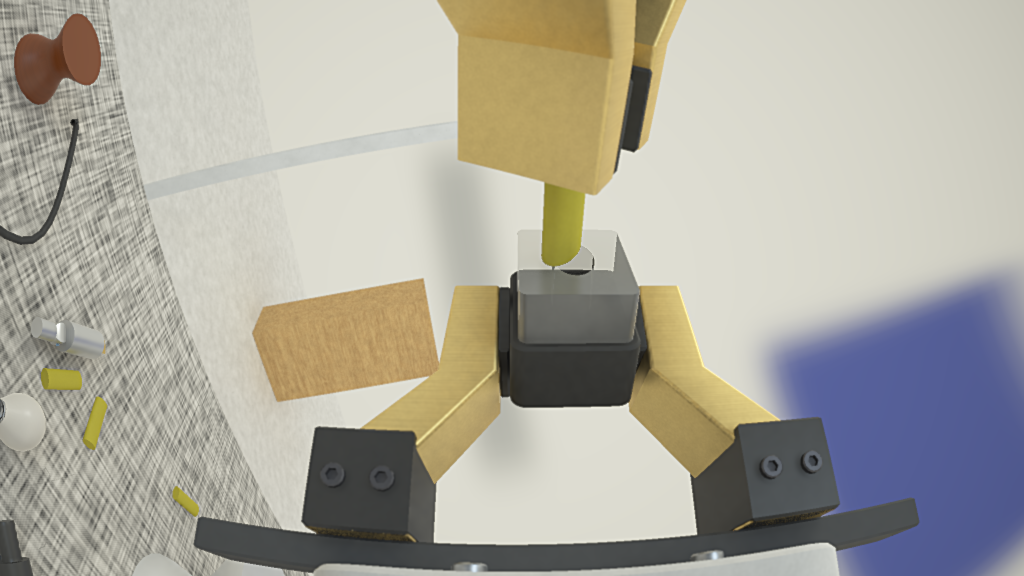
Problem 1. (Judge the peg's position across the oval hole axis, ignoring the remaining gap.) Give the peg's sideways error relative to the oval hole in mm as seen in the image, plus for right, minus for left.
-2 mm
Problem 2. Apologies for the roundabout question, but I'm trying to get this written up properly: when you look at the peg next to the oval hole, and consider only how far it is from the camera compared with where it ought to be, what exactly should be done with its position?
Move it closer to the camera
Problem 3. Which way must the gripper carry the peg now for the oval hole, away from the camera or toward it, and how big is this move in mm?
Toward the camera, 2 mm.
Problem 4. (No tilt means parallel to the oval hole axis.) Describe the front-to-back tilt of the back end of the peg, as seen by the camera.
Leaning toward the camera
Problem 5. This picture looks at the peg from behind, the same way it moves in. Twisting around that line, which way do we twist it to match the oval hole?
Counterclockwise.
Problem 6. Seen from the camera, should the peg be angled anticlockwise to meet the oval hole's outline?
Yes
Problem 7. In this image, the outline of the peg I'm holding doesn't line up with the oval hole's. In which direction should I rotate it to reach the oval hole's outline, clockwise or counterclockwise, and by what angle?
Counterclockwise, 27.1°.
